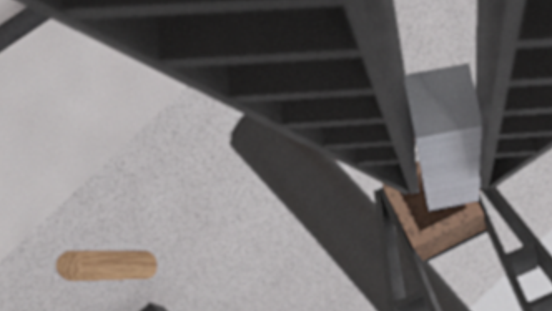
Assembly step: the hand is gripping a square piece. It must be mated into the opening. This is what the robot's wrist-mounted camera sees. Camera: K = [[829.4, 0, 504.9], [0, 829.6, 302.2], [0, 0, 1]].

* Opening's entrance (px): (431, 196)
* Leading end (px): (448, 181)
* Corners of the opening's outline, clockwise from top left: (395, 185), (443, 161), (467, 208), (419, 232)
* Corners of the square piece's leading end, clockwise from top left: (419, 162), (468, 153), (478, 200), (429, 210)
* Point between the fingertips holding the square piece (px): (447, 158)
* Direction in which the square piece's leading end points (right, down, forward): [-0.05, 0.13, 0.99]

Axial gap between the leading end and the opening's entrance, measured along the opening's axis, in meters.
Unclear when looking along the axis: probably 0.0010 to 0.0210 m. A side view would help.
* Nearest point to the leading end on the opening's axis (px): (429, 191)
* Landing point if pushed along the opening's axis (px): (450, 186)

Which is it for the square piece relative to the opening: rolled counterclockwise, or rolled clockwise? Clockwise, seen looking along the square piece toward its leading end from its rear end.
Clockwise

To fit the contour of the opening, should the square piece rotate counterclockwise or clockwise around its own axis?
Counterclockwise

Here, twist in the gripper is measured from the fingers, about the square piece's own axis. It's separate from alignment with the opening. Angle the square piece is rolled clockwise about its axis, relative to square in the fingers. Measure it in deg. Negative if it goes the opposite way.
-7

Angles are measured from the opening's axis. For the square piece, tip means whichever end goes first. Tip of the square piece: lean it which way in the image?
Right

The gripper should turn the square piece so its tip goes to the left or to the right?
So the tip goes to the right.

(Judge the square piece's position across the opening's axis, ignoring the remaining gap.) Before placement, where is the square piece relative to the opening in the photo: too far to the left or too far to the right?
It's too far to the right.

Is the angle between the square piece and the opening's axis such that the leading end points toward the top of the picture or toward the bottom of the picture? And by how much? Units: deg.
Down, 2°

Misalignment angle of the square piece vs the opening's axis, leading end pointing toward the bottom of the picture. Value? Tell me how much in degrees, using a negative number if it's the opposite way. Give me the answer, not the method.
2

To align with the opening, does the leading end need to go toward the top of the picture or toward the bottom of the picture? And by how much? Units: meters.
Down, 0.0022 m

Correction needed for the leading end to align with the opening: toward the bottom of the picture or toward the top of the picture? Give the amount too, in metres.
Down, 0.0022 m
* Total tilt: 4°
